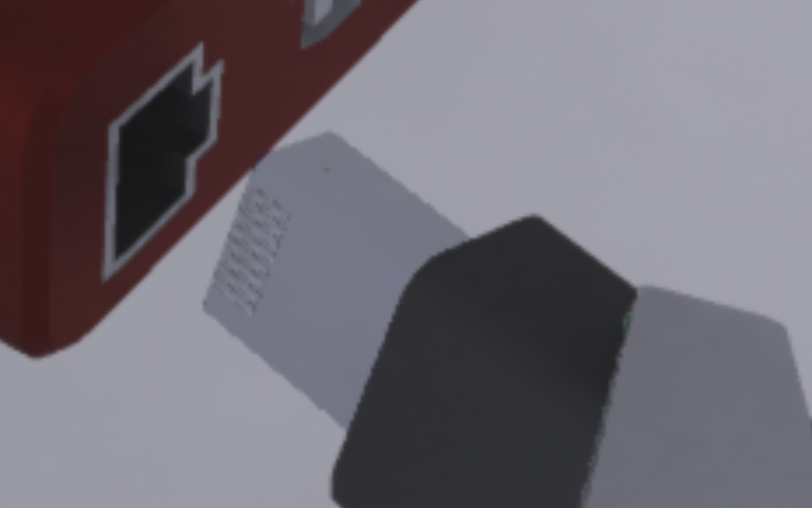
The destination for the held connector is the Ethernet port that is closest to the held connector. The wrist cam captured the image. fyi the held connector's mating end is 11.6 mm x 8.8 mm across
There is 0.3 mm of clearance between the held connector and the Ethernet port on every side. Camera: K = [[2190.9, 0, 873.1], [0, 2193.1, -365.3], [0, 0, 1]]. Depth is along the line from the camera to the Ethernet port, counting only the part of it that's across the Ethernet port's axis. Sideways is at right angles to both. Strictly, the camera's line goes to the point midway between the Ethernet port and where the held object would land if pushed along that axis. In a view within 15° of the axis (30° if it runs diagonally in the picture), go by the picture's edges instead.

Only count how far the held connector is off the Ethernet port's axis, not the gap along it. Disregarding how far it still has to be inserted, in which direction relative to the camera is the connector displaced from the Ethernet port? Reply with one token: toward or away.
away
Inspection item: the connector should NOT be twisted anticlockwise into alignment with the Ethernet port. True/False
False
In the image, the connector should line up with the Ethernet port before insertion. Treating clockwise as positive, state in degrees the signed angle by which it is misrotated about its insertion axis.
+19°
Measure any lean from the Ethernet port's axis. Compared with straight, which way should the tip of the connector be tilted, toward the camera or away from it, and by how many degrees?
Toward the camera, 8°
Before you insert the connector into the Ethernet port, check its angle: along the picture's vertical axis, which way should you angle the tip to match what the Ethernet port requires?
Down
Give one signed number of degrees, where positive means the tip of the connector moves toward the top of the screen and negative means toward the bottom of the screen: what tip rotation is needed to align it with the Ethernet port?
-10
